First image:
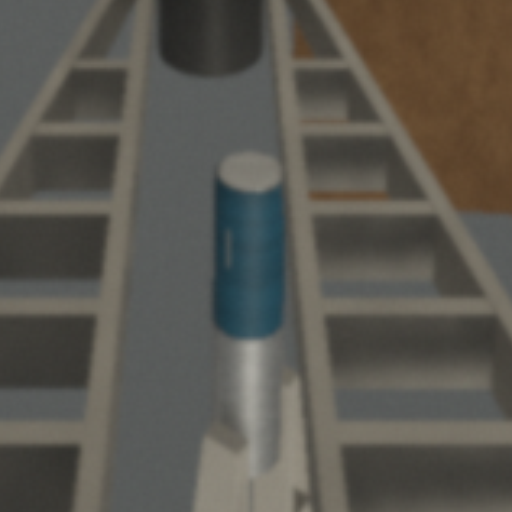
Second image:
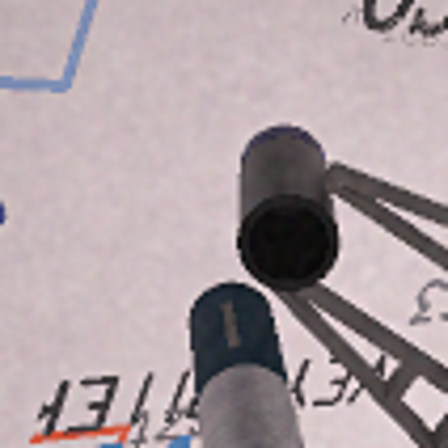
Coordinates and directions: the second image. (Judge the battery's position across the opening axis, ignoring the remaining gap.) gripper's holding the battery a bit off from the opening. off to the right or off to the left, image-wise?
to the left

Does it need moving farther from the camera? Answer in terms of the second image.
No.

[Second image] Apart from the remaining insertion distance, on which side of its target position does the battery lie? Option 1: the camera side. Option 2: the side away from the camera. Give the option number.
2

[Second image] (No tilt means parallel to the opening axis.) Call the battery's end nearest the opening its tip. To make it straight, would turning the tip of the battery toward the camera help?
No

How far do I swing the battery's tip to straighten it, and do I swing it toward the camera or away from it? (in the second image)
3°, away from the camera

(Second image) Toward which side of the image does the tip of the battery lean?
Left
